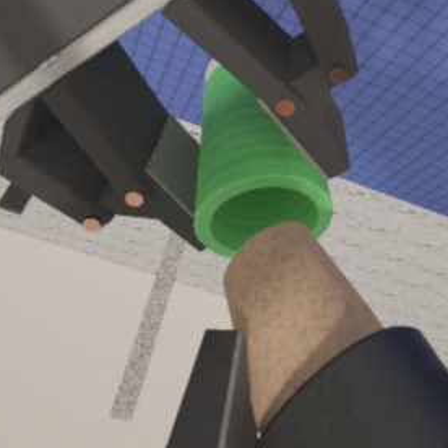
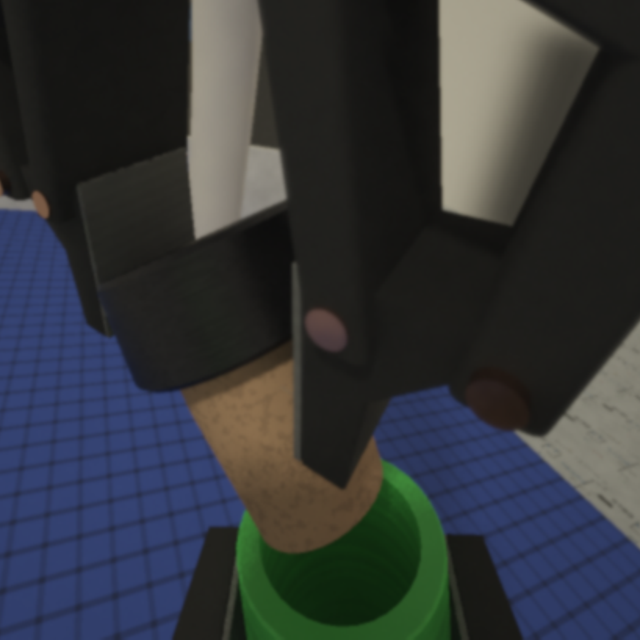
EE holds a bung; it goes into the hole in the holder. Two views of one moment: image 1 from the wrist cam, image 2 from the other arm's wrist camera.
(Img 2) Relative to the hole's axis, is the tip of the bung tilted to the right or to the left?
Right
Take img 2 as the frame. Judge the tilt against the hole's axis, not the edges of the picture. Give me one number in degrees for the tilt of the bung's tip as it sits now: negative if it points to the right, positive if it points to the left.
-19°
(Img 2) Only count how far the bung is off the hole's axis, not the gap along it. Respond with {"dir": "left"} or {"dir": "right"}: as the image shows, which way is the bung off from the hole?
{"dir": "left"}
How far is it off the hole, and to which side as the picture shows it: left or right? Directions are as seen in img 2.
2.4 mm to the left
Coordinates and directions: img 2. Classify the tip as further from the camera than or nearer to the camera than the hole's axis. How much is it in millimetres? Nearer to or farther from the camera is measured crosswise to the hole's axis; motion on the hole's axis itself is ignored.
Nearer, 2.5 mm
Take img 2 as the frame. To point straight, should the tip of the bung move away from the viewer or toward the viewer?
away
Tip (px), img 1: (268, 259)
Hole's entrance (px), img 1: (265, 222)
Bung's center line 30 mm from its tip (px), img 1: (342, 413)
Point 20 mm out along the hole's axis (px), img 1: (271, 313)
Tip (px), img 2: (320, 489)
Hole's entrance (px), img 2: (338, 530)
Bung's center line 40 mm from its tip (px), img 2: (222, 264)
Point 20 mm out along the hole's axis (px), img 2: (328, 427)
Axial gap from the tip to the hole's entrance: 11.0 mm
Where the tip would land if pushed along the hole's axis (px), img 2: (325, 546)
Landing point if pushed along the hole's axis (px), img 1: (265, 213)
